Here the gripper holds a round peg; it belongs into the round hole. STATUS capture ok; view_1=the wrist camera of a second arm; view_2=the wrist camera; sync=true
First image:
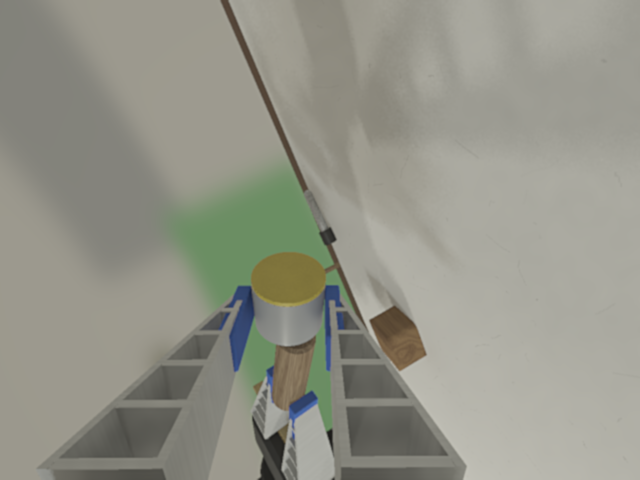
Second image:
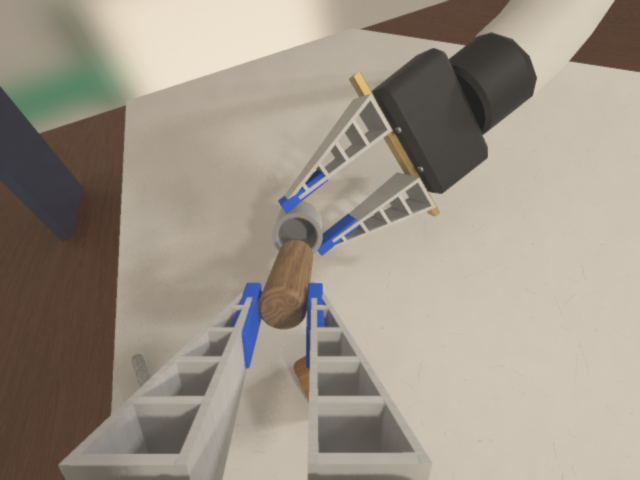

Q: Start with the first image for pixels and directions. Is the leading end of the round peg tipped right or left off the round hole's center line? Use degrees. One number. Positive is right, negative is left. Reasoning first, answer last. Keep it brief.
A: Leading end at (296, 334)
50 mm back along its center line: (290, 380)
If it were straight, that would be at (296, 380)
The difference has a component of 6.3 px left
At about 1.47 px/mm, that's 6.3 / 1.47 = 4.3 mm
Its back end leans asin(4.3 / 50) = 5° that way, so its leading end points right
=> +5

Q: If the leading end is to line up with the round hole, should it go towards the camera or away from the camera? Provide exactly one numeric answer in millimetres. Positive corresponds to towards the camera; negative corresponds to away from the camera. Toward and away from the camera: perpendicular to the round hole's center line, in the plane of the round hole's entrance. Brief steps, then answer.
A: The first image: leading end at (296, 334), round hole at (289, 317)
The second image: leading end at (296, 255), round hole at (297, 236)
Let g be the gap along the axis, d the offset away from the first image's camera, and s the offset to the right in the first image
s ≈ 4.3 mm
In the first image it looks 10.3 mm out along the axis: 0.64 g - 0.77 d + 0.01 s = 10.3
In the second image it looks 12.4 mm out along the axis: 0.4 g + 0.59 d + 0.7 s = 12.4
Solving: g = 19.4 mm, d = 2.8 mm
=> +2.8
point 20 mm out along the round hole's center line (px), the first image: (289, 339)
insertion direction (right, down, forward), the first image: [0.05, -0.80, -0.60]
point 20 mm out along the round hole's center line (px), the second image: (295, 248)
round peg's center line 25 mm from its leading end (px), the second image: (291, 270)
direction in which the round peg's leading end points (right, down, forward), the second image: [0.03, -0.33, 0.94]
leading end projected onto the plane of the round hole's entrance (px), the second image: (297, 243)
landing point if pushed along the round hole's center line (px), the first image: (297, 312)

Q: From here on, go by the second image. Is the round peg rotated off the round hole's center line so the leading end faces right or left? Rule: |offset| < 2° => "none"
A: right

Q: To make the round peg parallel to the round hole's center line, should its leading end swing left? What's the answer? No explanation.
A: yes
